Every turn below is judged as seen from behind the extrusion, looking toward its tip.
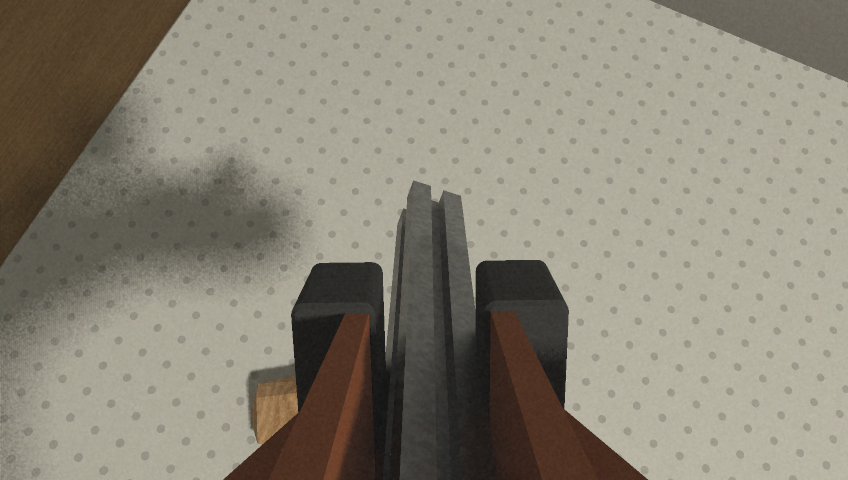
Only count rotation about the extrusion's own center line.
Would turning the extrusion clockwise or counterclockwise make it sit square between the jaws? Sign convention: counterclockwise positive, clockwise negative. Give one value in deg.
20.1
